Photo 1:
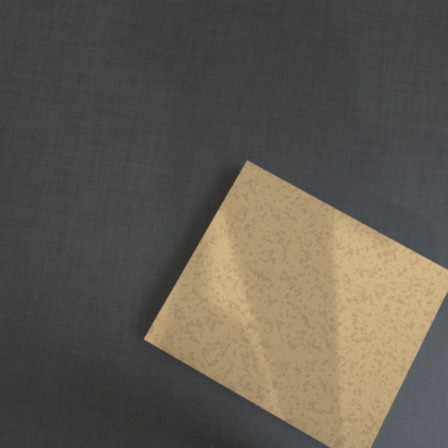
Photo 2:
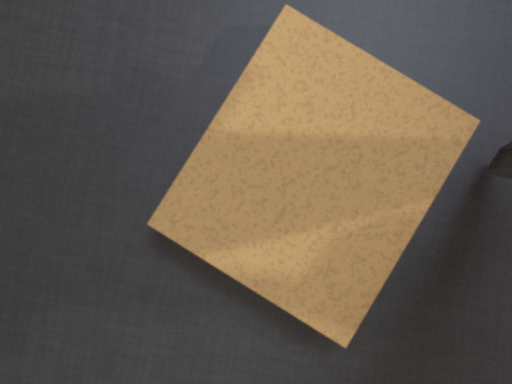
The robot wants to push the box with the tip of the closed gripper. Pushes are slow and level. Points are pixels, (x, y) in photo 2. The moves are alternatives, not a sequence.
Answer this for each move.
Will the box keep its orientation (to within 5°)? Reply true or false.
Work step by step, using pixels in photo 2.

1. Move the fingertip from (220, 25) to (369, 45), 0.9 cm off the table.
Center of mass: (312, 174)
Looking along the push, its line passes 6.4 cm left of the center of mass.
Pushing on the left turns it clockwise.
Answer: false

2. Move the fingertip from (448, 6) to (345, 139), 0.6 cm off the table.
Center of mass: (312, 174)
Looking along the push, its line passes 0.3 cm left of the center of mass.
That leaves almost no lever to turn it.
Answer: true

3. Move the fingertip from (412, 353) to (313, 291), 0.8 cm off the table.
Center of mass: (312, 174)
Looking along the push, its line passes 4.4 cm left of the center of mass.
Pushing on the left turns it clockwise.
Answer: false
